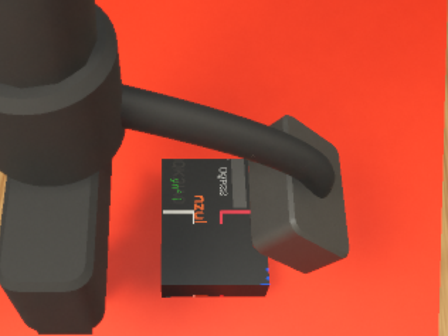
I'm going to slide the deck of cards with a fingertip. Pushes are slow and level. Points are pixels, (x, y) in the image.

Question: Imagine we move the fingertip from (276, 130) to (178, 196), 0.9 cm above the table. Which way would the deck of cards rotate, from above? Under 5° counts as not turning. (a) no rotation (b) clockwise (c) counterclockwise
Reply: c
